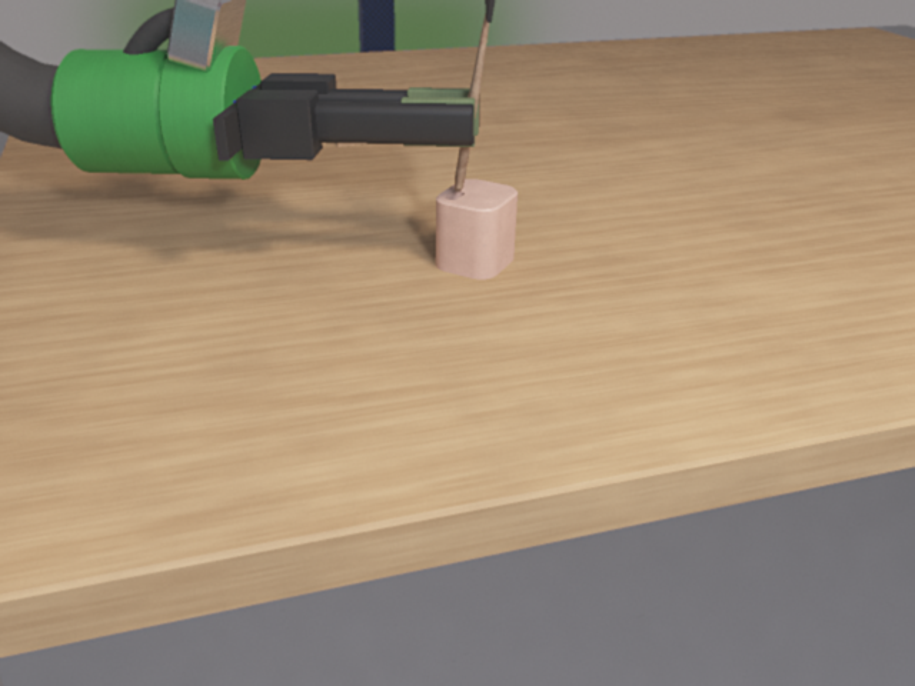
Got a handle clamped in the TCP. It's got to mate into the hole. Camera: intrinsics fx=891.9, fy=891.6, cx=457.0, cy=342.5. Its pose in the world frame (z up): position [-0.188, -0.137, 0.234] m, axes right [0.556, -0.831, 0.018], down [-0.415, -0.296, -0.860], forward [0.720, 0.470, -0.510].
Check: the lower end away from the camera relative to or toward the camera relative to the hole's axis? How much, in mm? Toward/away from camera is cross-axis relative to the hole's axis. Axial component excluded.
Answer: Hard to tell from this view: somewhere between 5.0 mm toward and 5.0 mm away. I'd look again from closer, or from another side.

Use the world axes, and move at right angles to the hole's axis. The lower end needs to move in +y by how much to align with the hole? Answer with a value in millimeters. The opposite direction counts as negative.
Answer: -0.3

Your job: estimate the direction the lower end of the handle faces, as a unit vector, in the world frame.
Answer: [0.05, 0.19, -0.98]

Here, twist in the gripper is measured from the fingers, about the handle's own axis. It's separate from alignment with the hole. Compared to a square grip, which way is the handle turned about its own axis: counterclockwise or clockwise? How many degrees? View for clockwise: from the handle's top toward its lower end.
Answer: Hard to tell from this view: somewhere between 7.0 degrees clockwise and 23.0 degrees counterclockwise. I'd look again from closer, or from another side.

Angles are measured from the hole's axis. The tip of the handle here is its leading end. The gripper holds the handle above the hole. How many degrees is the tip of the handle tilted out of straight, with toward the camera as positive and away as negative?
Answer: -8.2°

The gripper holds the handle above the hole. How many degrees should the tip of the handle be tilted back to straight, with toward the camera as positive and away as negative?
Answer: +8.2°

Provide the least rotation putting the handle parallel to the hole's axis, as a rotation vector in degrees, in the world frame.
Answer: [-11, 3, 0]

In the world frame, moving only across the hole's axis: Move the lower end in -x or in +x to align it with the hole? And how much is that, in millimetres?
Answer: 3.3 mm -x

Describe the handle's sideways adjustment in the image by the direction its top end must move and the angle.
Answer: Left, 7.6°

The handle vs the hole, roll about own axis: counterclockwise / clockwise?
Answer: counterclockwise
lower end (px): (457, 189)
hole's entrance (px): (455, 195)
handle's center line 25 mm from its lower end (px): (464, 150)
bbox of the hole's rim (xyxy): [445, 191, 464, 200]
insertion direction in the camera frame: [-0.02, 0.86, 0.51]
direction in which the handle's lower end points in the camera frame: [-0.15, 0.77, 0.62]
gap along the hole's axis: 3.0 mm
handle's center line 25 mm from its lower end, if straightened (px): (458, 147)
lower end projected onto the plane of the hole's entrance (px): (457, 194)
